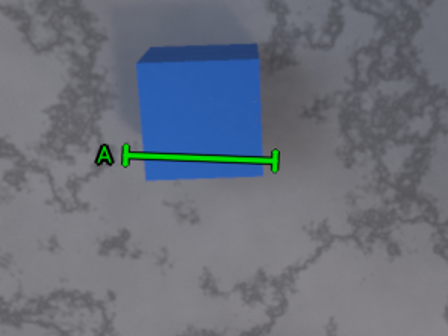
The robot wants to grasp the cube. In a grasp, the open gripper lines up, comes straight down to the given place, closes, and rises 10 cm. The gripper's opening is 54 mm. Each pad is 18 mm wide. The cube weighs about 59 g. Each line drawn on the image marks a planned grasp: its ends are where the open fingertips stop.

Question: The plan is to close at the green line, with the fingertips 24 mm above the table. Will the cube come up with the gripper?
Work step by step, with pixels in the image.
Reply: Open fingertips: (125, 155) and (275, 160)
Way in: clear.
The fingers overlap it by 16 mm from their tips.
Width at the pads: 40 mm
Once gripped, the pads press on it head-on.
Weight: about 59 g
Center of mass: (204, 108), 17 mm horizontally from the middle of where it's gripped
The pads can hold that.
Answer: Yes
